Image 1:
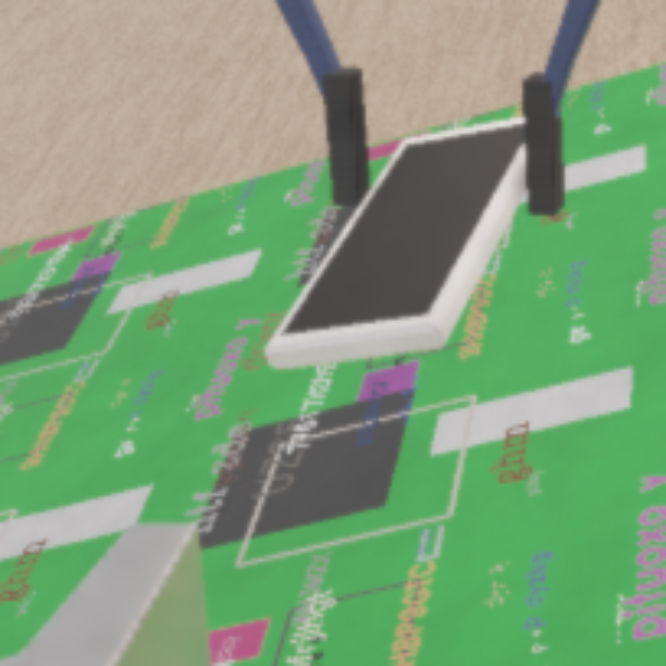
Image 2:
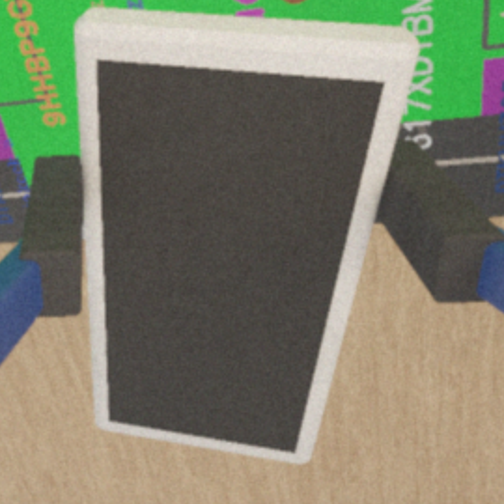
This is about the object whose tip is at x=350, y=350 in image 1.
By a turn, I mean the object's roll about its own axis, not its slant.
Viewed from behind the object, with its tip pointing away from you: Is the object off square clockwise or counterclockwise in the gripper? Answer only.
clockwise
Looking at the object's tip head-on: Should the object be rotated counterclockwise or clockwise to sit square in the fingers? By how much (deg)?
clockwise, 13°
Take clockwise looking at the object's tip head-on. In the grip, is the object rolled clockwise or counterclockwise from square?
counterclockwise
